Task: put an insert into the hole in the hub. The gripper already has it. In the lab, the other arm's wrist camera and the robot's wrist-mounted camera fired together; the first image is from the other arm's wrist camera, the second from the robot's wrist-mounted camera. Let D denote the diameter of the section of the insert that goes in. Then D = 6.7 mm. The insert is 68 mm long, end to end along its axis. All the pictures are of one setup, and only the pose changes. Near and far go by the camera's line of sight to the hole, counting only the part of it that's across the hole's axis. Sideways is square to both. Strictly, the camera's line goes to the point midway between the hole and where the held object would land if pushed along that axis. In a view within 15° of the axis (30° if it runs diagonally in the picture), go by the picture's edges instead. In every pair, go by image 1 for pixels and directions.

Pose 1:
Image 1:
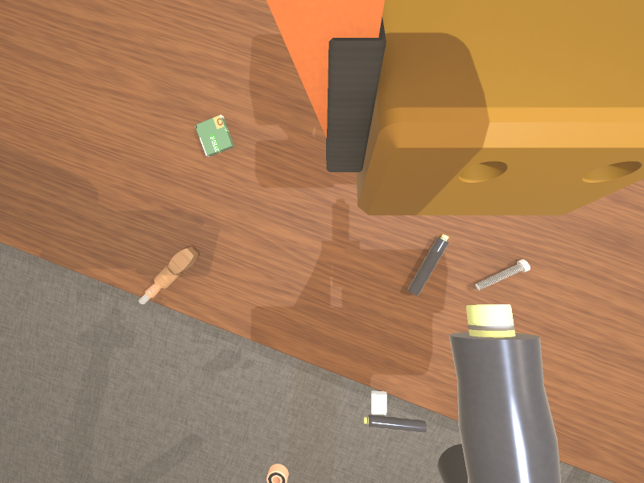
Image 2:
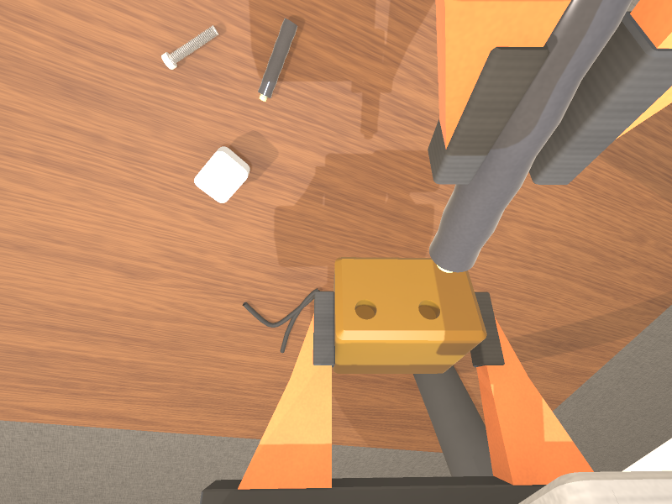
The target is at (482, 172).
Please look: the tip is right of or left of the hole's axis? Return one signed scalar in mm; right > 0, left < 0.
-2.2
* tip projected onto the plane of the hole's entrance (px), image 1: (470, 184)

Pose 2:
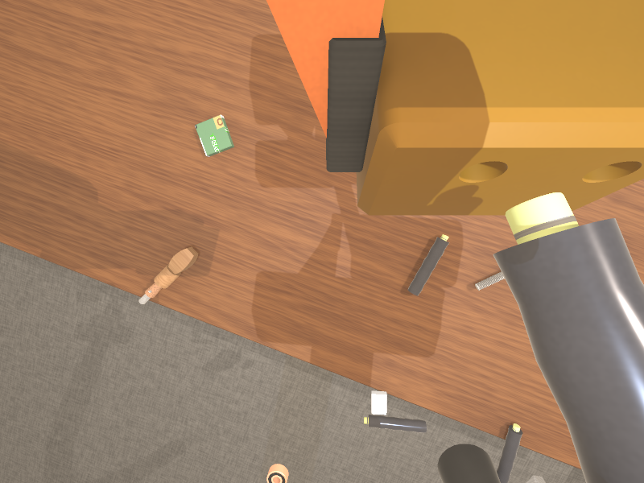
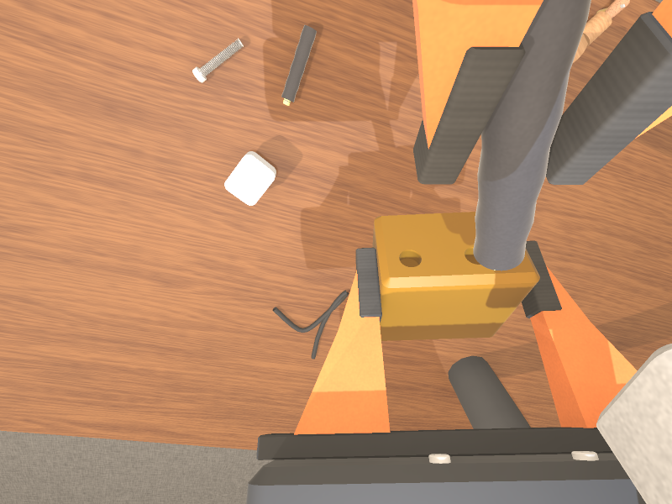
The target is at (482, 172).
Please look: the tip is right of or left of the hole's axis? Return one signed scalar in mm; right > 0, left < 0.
5.5
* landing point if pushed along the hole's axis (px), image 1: (518, 137)

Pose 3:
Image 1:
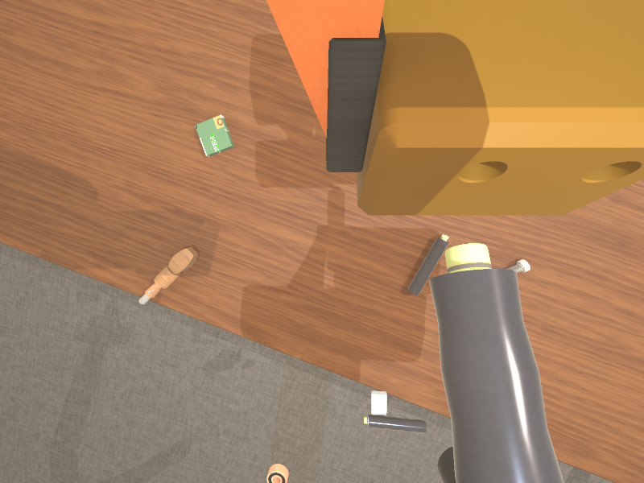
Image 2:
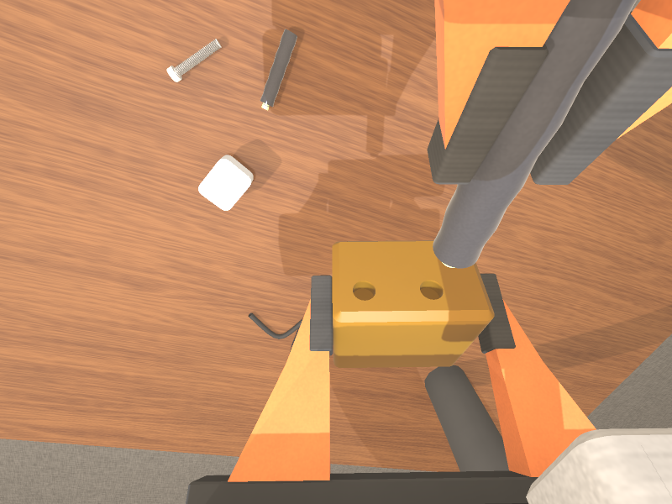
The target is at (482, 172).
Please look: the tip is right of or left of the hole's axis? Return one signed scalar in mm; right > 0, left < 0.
-4.3
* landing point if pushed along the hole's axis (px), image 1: (456, 180)

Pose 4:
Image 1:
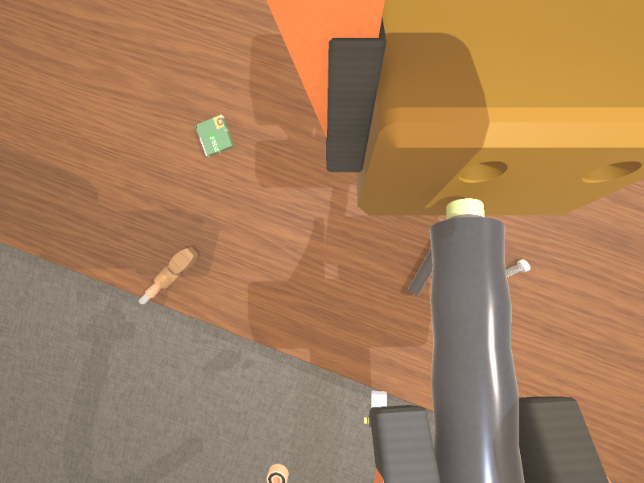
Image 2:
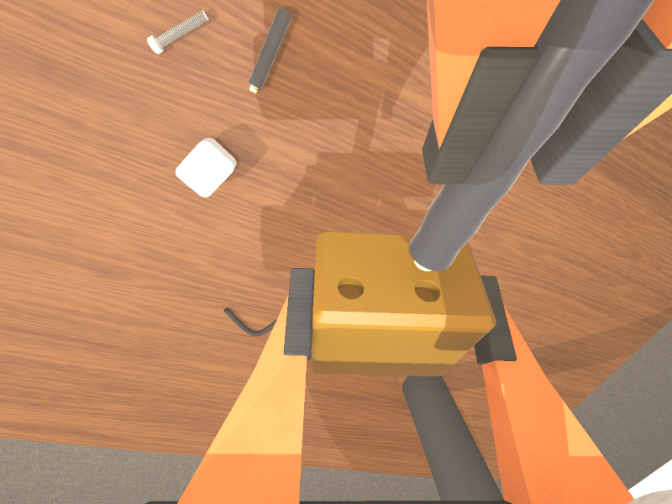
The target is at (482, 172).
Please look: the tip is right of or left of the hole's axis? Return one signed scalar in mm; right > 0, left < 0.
-3.7
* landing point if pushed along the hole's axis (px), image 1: (462, 192)

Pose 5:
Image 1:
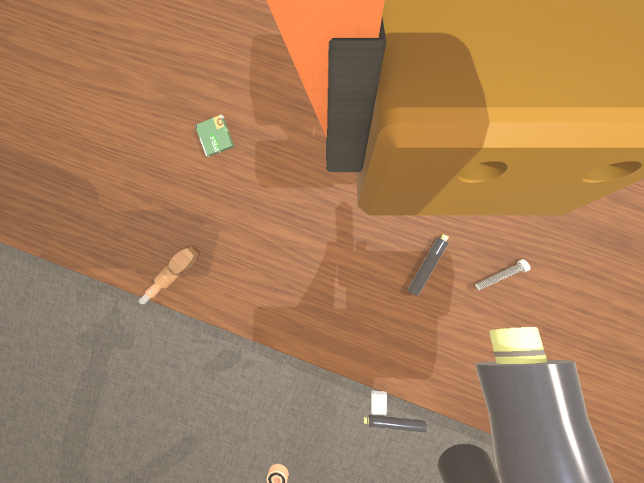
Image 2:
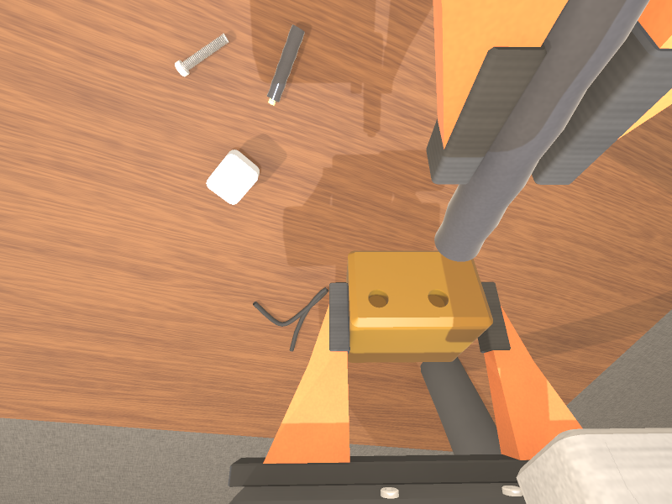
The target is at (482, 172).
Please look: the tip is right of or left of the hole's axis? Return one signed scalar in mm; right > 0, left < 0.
0.6
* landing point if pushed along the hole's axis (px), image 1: (487, 180)

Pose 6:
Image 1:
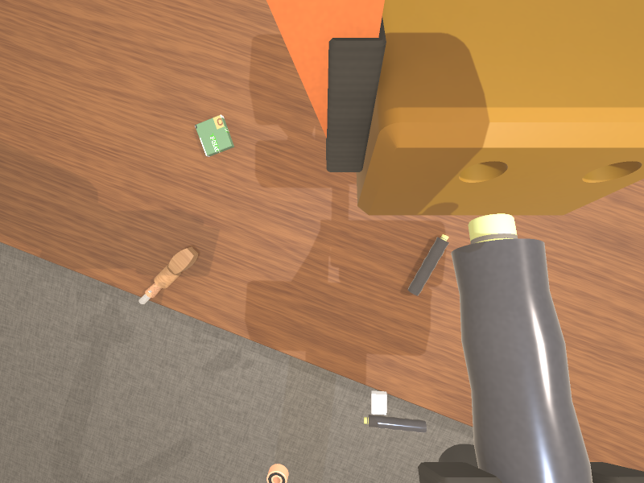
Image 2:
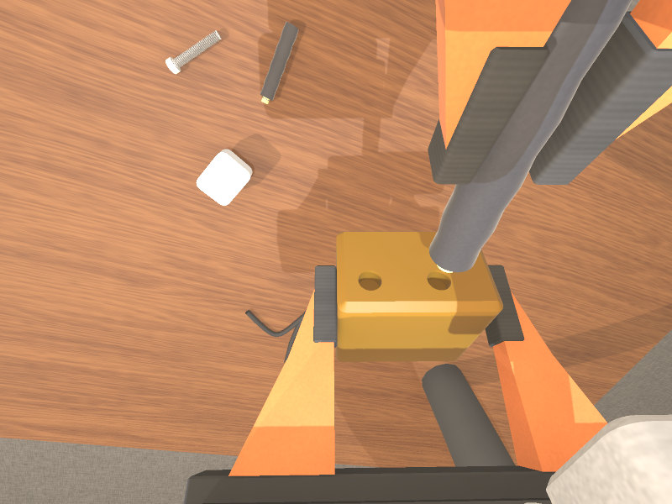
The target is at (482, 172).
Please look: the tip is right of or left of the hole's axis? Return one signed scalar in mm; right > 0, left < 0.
0.0
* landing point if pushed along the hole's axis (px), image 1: (482, 172)
